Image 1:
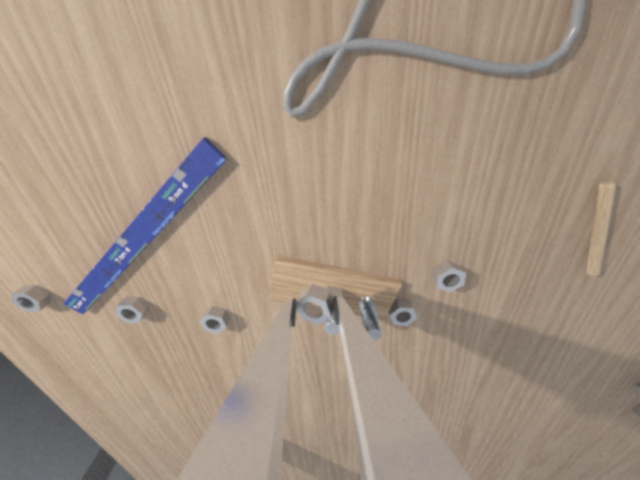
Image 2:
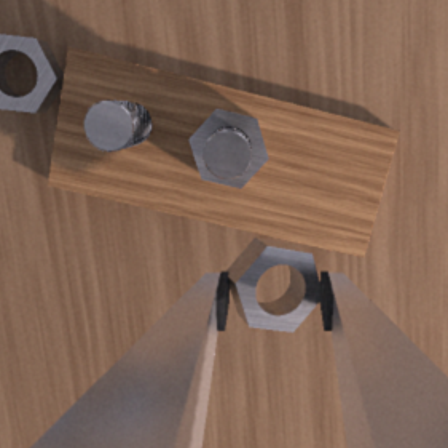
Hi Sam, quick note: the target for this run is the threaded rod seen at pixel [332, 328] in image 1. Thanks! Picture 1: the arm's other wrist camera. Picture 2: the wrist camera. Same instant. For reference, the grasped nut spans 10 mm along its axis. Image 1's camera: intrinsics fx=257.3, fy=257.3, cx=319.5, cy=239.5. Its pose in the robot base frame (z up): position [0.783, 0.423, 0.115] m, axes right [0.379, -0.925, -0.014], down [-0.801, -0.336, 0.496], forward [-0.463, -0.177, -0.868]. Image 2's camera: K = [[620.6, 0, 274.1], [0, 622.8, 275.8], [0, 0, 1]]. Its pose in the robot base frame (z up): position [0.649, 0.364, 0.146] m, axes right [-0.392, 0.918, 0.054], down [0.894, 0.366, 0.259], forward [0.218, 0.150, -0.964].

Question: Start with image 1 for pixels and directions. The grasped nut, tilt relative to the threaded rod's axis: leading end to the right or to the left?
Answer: right
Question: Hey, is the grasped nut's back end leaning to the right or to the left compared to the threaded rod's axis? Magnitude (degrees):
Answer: left, 15.5°
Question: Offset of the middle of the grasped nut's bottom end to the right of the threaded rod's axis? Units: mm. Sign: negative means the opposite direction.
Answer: -9.1
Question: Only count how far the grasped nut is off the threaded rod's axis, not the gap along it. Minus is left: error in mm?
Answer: -9.1 mm
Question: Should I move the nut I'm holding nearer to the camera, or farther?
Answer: I should move it farther.
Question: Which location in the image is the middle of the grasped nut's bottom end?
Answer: (317, 298)
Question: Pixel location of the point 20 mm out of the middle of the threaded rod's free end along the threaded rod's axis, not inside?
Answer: (333, 355)
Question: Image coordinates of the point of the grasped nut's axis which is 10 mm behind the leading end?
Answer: (312, 309)
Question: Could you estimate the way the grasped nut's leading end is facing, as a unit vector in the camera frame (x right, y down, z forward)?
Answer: [0.28, -0.47, 0.84]
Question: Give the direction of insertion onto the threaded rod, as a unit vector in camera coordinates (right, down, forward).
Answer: [0.01, -0.50, 0.87]
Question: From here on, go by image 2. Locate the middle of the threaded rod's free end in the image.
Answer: (227, 155)
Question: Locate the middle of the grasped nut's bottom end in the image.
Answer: (267, 278)
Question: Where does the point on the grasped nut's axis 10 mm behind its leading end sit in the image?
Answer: (280, 290)
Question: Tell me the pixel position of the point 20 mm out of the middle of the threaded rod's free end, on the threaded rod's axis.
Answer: (225, 162)
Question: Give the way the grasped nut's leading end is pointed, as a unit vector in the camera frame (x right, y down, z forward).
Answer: [-0.32, -0.25, 0.91]
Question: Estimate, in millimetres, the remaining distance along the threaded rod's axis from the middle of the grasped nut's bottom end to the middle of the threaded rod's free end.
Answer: 3.0 mm
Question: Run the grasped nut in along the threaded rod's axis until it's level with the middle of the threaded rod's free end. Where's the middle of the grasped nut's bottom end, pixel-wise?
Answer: (266, 275)
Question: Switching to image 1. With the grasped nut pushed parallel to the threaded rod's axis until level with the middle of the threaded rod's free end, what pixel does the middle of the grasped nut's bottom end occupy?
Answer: (317, 294)
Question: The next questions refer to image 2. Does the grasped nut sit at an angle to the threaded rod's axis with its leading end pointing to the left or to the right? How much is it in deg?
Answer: left, 15.5°
